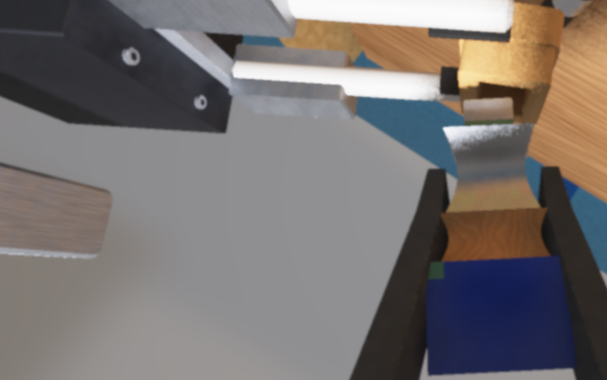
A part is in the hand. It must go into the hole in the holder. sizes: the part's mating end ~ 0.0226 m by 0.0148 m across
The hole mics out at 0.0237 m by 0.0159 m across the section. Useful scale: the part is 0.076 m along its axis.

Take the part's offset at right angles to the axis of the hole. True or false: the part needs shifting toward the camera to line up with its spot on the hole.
False
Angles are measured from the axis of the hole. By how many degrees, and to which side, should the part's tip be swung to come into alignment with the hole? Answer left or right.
11 degrees, right
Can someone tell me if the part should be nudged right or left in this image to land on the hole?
It should be nudged right.
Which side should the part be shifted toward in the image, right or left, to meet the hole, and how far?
Right, 4 mm
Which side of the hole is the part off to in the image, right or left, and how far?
Left, 4 mm
